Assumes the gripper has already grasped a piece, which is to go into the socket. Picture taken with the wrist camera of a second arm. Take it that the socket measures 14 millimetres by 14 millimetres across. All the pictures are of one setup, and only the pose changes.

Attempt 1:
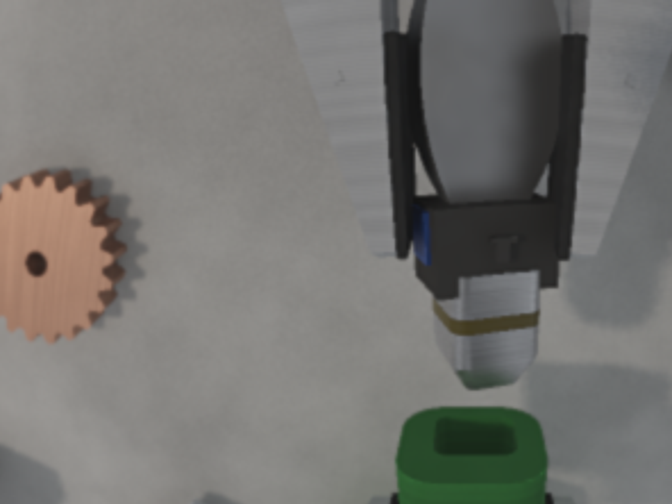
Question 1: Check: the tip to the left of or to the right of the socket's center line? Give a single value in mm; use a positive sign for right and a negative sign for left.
1.5
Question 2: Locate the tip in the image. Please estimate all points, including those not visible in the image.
x=484, y=375

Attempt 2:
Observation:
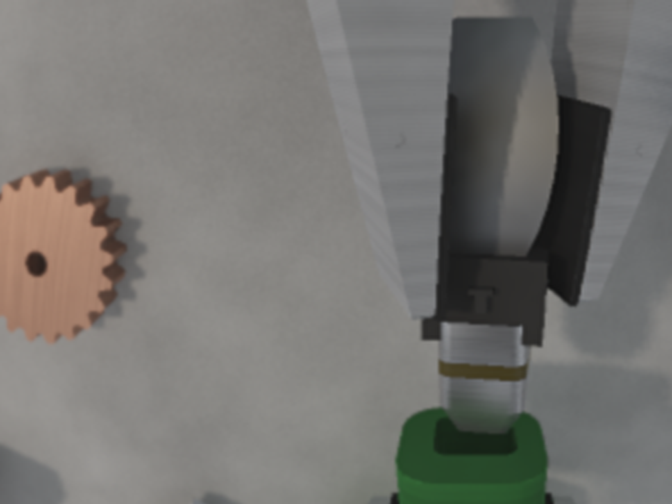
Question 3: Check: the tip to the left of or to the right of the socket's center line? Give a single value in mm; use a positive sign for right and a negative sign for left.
1.6
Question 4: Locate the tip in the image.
x=484, y=420

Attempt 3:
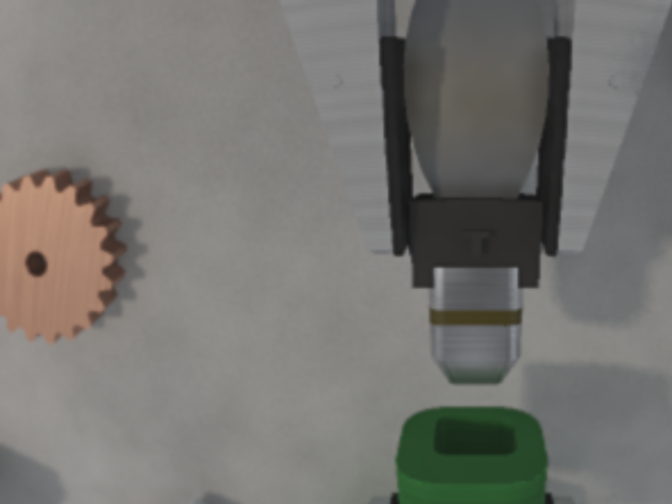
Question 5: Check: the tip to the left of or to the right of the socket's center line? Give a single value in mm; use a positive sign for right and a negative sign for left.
0.0
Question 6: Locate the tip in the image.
x=475, y=374

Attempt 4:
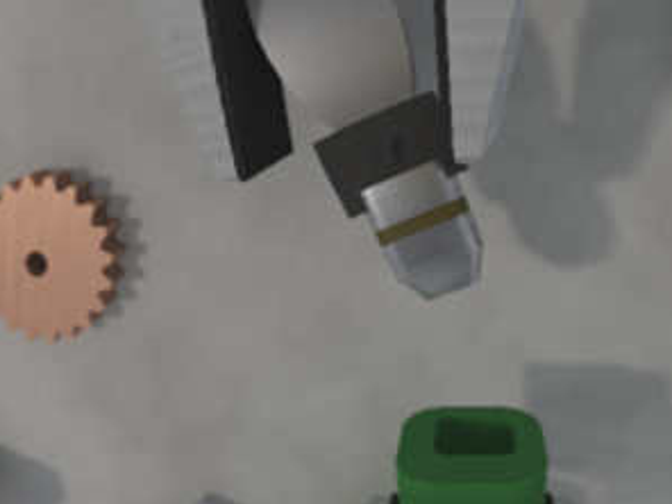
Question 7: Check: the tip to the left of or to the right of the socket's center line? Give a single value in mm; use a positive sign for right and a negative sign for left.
-3.3
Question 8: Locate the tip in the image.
x=453, y=285

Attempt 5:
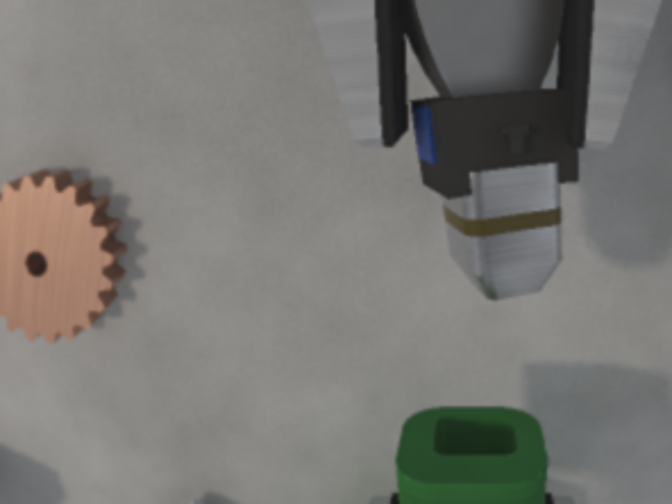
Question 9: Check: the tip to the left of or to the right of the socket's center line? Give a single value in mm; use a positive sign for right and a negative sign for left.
4.6
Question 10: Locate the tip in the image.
x=506, y=286

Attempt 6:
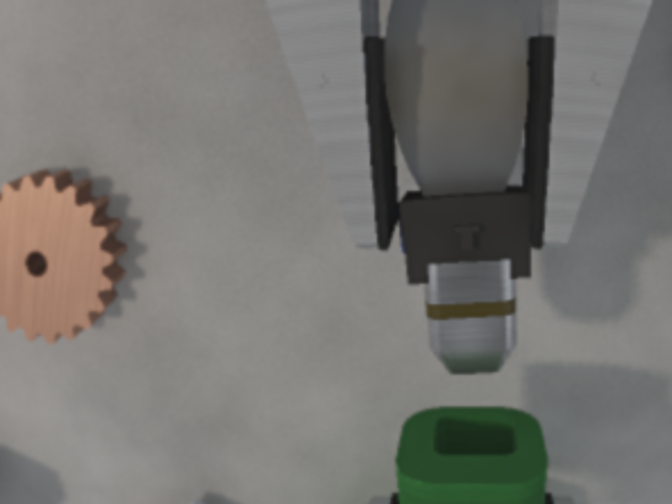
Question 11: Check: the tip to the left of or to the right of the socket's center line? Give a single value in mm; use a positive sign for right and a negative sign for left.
-0.2
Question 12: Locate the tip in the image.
x=474, y=363

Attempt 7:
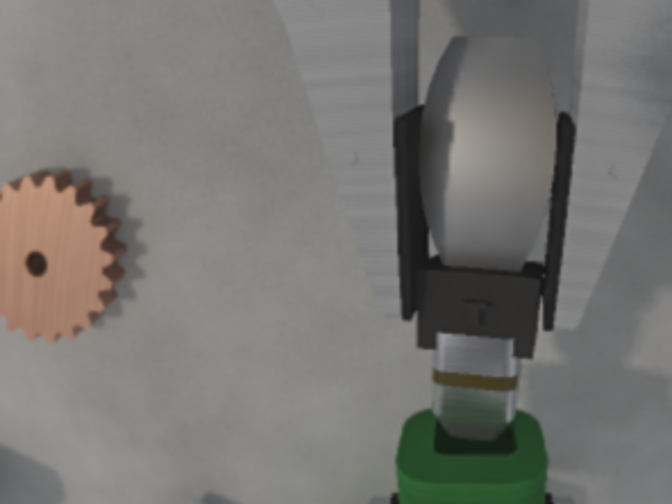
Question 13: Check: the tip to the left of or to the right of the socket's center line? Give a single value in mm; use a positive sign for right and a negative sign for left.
0.0
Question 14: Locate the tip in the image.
x=475, y=427

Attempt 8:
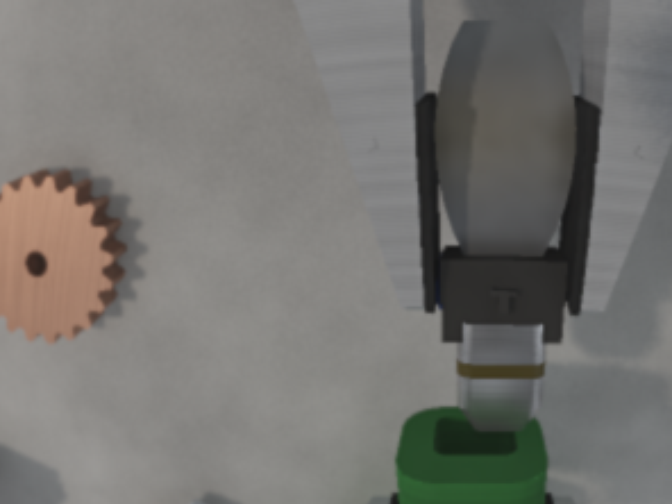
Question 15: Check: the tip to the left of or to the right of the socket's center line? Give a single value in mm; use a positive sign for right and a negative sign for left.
3.9
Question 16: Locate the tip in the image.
x=498, y=419
